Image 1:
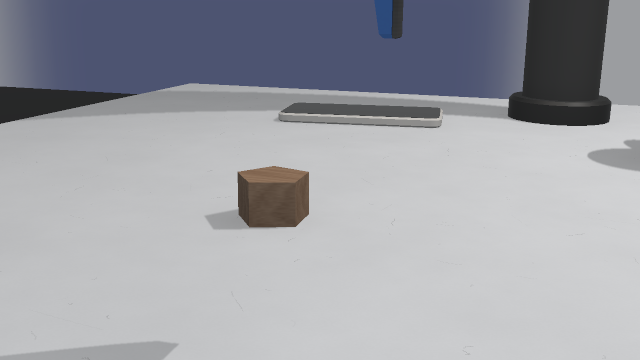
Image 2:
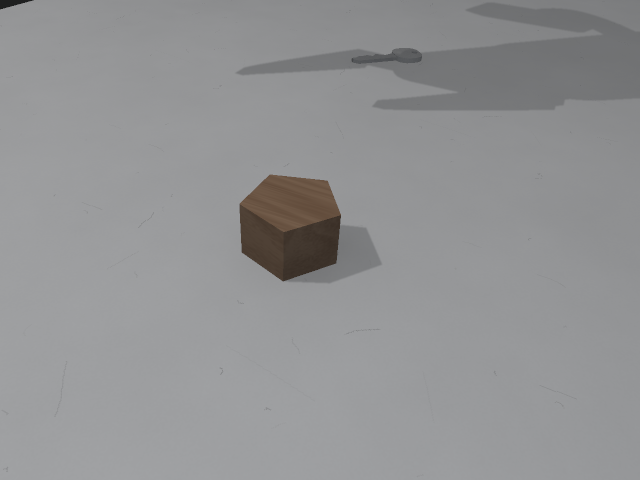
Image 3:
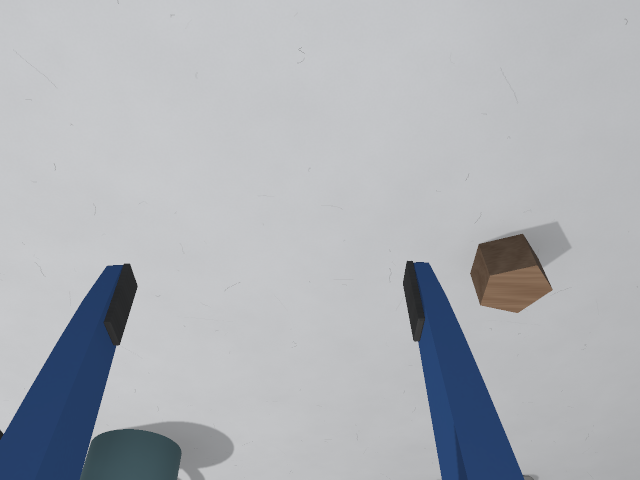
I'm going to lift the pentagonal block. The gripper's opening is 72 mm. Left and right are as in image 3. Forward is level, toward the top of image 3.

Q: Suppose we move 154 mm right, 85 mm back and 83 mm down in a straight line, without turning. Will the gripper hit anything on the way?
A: Yes
